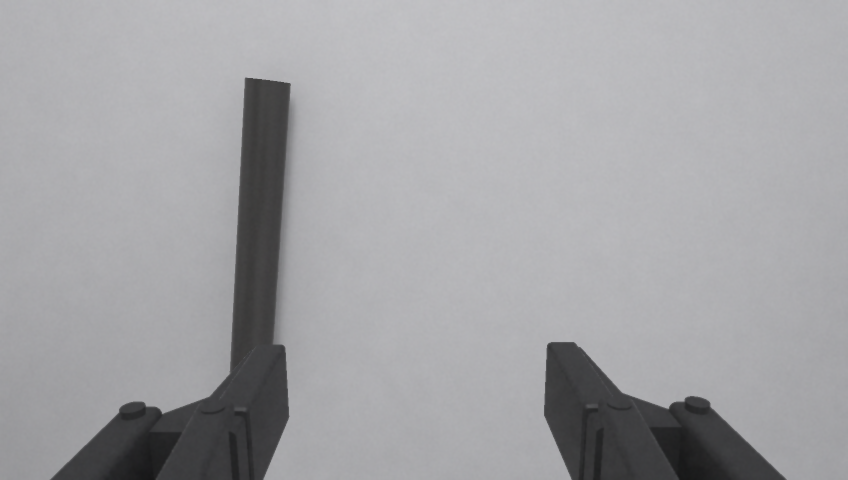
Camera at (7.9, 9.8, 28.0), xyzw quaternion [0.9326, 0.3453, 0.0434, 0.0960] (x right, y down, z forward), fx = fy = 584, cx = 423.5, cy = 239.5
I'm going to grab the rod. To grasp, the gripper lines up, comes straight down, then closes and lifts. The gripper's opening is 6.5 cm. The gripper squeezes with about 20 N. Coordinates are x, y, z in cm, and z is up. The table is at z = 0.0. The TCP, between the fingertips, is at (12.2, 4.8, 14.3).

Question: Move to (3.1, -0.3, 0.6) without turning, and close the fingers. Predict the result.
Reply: A finger hits the rod on the way in.

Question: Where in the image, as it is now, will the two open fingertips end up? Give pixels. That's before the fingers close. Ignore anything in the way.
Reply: (129, 212) and (267, 212)

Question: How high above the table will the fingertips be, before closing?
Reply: 0.6 cm

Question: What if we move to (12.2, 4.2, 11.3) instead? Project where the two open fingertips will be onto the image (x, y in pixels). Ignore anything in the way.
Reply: (296, 352) and (509, 351)

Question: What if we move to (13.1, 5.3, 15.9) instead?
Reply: (317, 422) and (605, 419)

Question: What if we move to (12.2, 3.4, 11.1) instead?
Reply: (280, 369) and (491, 367)

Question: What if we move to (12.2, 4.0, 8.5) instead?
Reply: (308, 325) and (493, 324)
